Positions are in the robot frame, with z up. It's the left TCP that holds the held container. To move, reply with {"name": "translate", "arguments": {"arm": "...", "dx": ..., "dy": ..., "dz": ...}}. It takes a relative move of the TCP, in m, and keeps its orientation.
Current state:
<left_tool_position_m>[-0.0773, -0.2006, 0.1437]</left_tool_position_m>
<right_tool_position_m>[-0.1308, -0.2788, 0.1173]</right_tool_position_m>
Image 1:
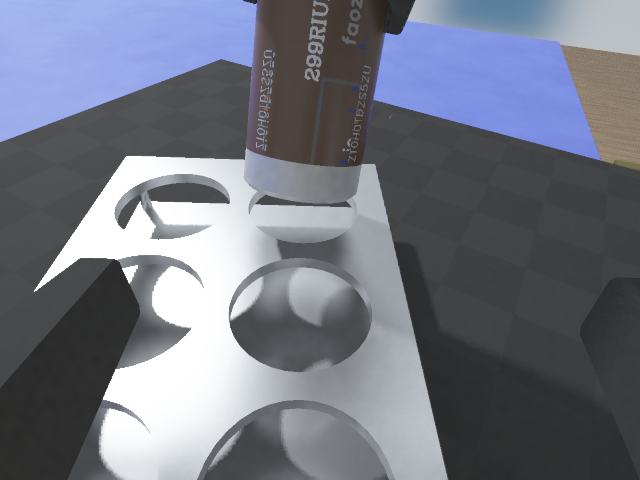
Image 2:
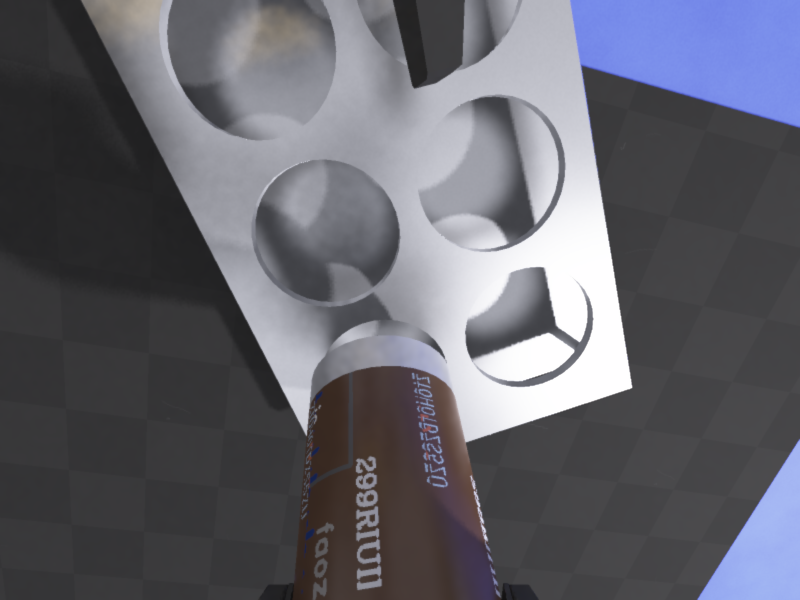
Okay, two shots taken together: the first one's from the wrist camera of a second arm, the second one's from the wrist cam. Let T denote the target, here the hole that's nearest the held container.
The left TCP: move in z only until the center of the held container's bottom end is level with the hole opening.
{"name": "translate", "arguments": {"arm": "left", "dx": 0.0000, "dy": 0.0000, "dz": -0.0155}}
